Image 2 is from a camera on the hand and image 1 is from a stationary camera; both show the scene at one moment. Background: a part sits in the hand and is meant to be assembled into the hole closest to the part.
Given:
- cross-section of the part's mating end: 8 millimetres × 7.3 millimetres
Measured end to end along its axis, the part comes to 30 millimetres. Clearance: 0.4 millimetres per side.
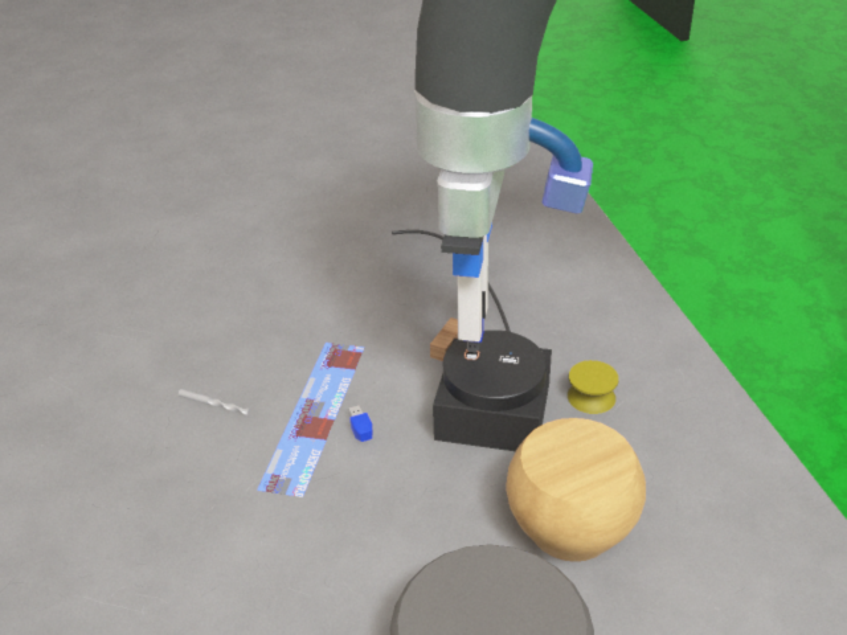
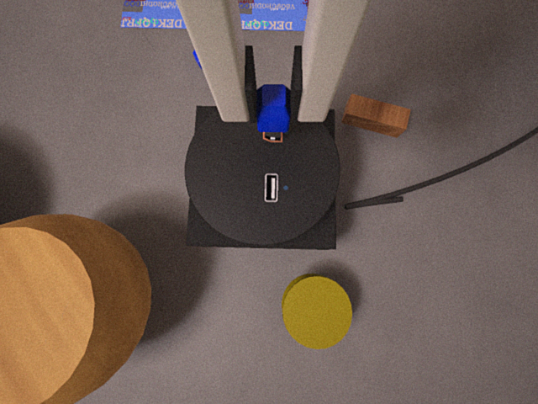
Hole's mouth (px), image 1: [471, 355]
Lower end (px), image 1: [473, 349]
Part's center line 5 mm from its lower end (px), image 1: [473, 343]
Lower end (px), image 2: [272, 129]
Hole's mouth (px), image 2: [272, 132]
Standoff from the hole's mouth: 5.7 mm
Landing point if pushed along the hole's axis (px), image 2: [273, 134]
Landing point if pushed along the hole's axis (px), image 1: [473, 355]
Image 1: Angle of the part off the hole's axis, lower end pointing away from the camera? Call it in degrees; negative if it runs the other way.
-1
